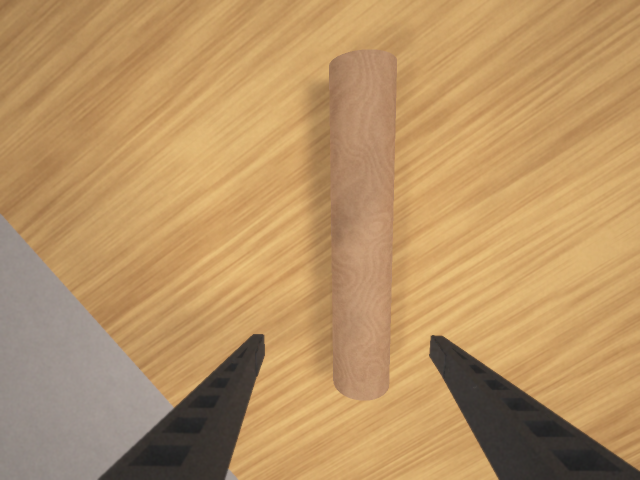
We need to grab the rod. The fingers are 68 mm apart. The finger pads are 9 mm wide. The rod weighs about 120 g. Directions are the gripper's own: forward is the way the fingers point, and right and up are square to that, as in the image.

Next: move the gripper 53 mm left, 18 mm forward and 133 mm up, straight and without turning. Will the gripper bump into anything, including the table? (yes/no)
no

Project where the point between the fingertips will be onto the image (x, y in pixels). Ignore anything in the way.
(215, 11)

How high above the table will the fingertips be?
64 mm

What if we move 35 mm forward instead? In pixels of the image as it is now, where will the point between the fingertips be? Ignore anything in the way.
(341, 310)

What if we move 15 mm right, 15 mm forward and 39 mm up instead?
(380, 245)
